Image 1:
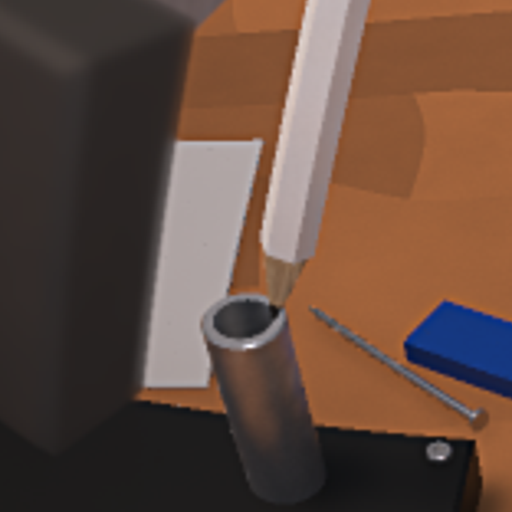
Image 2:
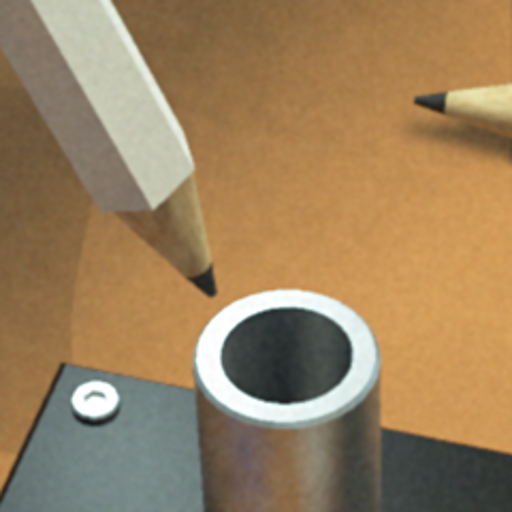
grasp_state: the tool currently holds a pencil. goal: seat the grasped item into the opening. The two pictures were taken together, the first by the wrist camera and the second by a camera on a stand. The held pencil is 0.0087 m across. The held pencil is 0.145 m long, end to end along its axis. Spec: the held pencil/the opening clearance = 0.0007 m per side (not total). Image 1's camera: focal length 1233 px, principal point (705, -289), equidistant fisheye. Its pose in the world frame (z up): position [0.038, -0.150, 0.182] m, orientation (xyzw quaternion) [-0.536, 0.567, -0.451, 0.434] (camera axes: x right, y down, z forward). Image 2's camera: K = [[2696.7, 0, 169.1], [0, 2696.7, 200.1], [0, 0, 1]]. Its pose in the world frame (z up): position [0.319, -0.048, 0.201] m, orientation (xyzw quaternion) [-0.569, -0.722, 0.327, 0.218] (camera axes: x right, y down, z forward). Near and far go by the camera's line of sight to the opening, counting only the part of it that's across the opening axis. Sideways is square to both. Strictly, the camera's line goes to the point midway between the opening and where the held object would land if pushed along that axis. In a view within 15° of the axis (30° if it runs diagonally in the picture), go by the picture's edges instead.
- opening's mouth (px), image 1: (243, 318)
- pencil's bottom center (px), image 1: (273, 318)
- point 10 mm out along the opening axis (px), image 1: (231, 270)
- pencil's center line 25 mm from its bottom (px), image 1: (298, 188)
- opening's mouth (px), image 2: (286, 354)
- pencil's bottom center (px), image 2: (211, 293)
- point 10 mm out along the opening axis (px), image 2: (282, 260)
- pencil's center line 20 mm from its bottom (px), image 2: (110, 117)
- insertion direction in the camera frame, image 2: [0.06, 0.72, 0.69]
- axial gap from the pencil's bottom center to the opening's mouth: 2.8 mm
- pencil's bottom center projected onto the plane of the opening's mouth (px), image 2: (213, 318)
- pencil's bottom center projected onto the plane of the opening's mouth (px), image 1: (276, 331)
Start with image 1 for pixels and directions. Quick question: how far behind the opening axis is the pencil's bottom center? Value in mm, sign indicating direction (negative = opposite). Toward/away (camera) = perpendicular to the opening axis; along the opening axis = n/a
-4.8
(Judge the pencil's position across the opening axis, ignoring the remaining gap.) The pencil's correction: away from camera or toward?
Away from the camera.
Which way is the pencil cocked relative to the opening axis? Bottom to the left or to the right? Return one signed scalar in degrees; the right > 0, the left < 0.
-19
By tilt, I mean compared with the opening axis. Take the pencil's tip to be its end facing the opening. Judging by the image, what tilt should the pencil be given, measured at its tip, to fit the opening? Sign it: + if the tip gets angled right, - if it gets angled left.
19°
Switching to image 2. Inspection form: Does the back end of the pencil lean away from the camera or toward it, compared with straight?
The back end leans 2° toward the camera.
